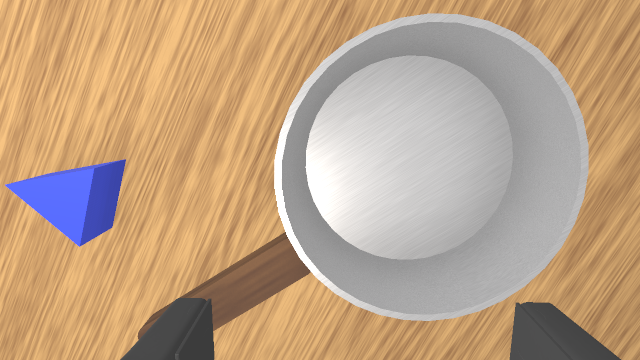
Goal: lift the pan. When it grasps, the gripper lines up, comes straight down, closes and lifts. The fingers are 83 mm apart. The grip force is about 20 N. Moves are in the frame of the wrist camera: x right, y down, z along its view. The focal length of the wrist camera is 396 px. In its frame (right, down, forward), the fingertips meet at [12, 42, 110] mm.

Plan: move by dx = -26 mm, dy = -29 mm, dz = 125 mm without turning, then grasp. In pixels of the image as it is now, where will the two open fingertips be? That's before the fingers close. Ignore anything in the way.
[226, 200] and [366, 201]

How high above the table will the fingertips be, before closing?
10 mm

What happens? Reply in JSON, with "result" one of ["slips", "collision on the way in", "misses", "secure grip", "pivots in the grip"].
{"result": "pivots in the grip"}
